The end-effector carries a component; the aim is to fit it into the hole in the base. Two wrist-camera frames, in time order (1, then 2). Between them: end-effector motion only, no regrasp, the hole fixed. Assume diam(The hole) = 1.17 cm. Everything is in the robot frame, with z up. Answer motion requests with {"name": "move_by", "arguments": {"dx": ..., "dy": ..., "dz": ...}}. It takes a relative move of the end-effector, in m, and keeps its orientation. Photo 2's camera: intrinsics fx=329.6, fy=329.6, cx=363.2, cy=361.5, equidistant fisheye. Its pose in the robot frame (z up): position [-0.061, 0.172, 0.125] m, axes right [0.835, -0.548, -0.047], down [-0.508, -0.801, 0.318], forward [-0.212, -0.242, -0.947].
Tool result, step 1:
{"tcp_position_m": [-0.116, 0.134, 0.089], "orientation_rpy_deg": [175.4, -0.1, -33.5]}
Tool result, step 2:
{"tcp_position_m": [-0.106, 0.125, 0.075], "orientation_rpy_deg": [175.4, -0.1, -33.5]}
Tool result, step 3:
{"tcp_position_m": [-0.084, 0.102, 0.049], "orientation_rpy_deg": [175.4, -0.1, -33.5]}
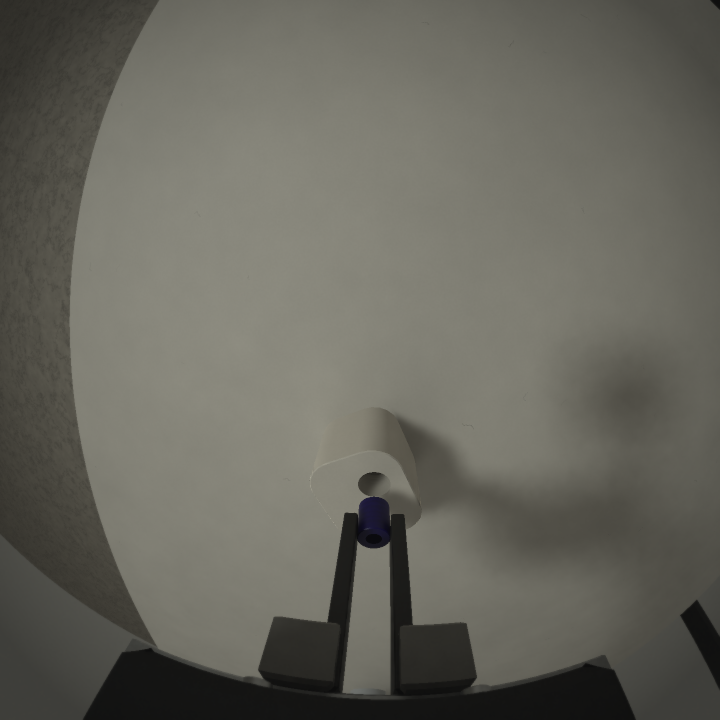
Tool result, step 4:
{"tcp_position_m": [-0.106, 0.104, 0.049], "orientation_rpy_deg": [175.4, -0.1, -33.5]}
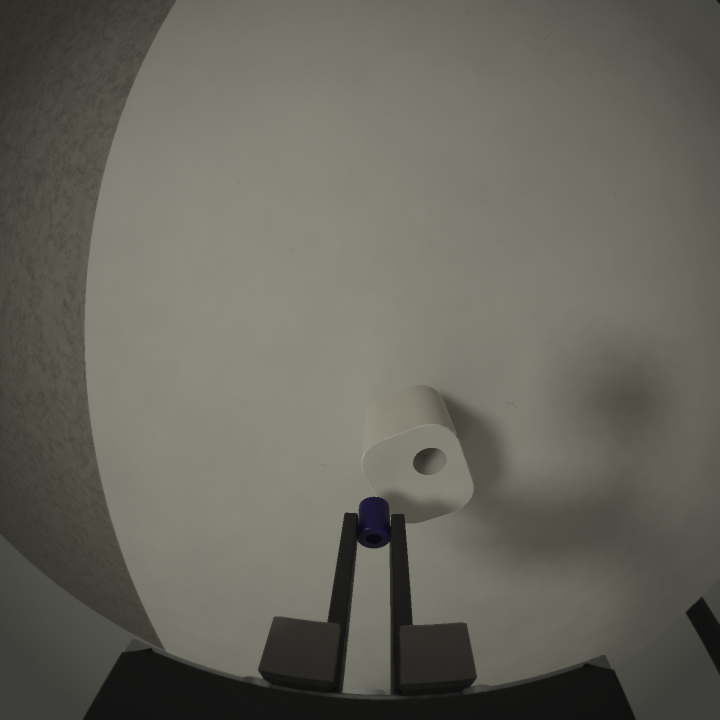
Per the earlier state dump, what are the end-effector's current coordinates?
[-0.106, 0.104, 0.049]
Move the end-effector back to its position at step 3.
{"name": "move_by", "arguments": {"dx": 0.022, "dy": -0.002, "dz": 0.000}}
